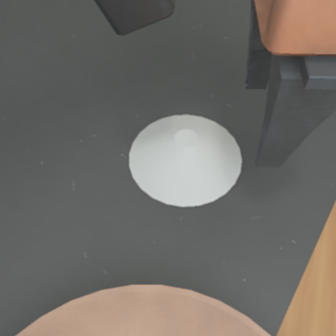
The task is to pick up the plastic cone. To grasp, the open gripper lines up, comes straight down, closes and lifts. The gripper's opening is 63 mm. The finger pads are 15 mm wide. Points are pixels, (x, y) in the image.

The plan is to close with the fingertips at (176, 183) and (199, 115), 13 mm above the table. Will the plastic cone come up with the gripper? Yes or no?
No
